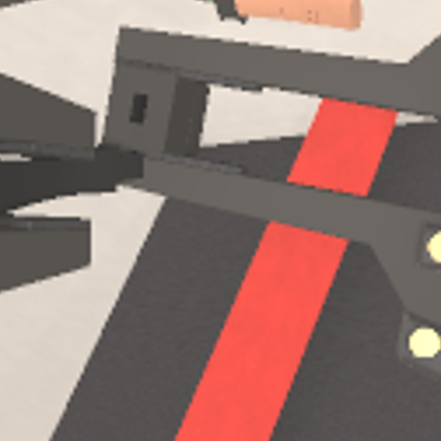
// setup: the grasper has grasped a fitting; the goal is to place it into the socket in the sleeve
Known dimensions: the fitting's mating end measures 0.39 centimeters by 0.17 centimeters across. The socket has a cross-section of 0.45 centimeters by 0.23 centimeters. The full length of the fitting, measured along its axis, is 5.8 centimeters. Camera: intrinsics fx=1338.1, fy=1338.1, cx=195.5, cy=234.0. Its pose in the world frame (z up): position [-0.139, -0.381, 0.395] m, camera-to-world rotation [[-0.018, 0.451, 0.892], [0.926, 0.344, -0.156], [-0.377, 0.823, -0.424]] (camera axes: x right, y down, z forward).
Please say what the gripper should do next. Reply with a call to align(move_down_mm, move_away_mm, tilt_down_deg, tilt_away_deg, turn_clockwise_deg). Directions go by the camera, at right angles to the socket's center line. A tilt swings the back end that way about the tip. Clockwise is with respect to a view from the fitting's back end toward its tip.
align(-8.4, 1.1, -4, -2, 6)
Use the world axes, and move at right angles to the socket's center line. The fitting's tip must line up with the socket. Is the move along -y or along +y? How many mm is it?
-y, 2.9 mm
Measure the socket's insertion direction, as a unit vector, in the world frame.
[0.85, 0.04, -0.53]
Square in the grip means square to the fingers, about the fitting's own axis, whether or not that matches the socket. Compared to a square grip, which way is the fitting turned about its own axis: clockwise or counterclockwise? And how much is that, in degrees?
Can't tell exactly from this view: probably between 16° clockwise and 17° counterclockwise. I'd look again from closer, or from another side.
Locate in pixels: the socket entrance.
(138, 108)
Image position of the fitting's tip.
(138, 164)
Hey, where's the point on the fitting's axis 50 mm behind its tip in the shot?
(8, 184)
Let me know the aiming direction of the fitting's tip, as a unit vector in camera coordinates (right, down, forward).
[0.26, -0.10, 0.96]
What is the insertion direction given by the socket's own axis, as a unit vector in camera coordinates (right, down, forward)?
[0.23, -0.04, 0.97]
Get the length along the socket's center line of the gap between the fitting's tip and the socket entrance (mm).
0.6 mm
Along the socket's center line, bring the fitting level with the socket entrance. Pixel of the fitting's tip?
(139, 164)
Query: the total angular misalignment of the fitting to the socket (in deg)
4°
